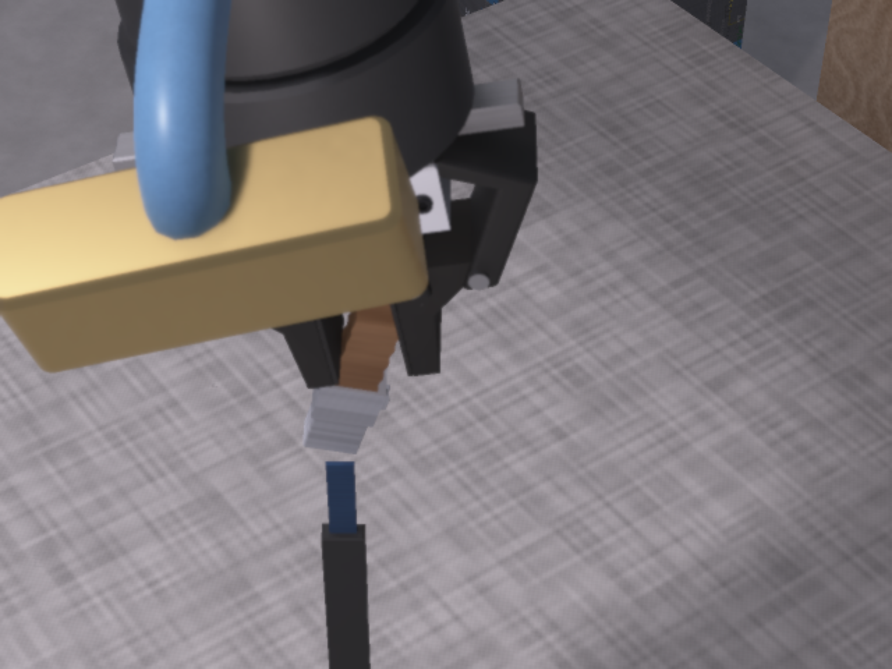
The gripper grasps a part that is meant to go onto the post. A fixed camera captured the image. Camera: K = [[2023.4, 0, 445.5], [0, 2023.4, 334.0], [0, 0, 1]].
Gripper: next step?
Swing the part's back end 13 deg to the left and 9 deg further from the camera, pivoting on its leading end. Move the part 2 mm to the right and 6 mm nearer to the camera. Then slide it straight on.
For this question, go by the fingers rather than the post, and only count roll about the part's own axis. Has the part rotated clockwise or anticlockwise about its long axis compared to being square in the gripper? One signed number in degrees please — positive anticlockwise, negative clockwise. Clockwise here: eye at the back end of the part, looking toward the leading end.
-3
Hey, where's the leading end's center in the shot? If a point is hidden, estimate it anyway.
(330, 437)
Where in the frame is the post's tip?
(340, 463)
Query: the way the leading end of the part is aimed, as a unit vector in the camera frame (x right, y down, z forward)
[-0.24, 0.54, 0.81]
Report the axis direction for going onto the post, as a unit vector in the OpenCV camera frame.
[-0.01, 0.67, 0.74]
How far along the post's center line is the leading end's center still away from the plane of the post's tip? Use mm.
4 mm
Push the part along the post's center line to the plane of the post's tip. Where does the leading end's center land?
(330, 446)
